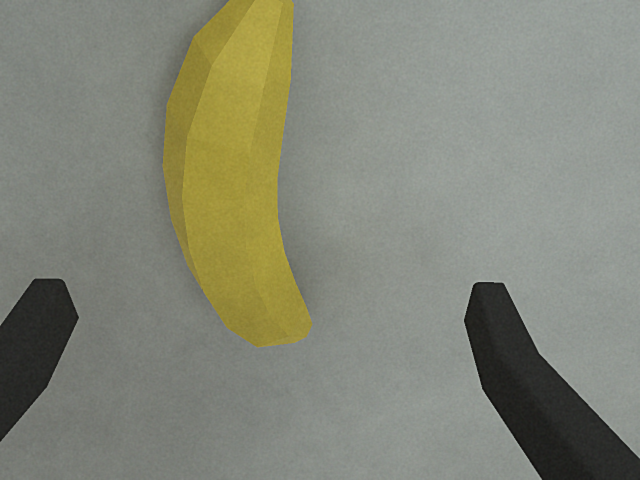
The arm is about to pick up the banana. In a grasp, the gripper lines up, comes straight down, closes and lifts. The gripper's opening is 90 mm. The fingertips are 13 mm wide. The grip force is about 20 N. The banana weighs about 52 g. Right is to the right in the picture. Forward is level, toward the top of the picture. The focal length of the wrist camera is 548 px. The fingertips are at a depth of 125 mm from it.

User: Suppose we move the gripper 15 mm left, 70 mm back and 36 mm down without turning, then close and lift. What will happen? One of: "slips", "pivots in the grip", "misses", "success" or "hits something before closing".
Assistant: misses

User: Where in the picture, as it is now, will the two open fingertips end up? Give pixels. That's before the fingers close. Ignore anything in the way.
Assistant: (120, 362) and (371, 364)

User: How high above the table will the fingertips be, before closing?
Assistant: 14 mm
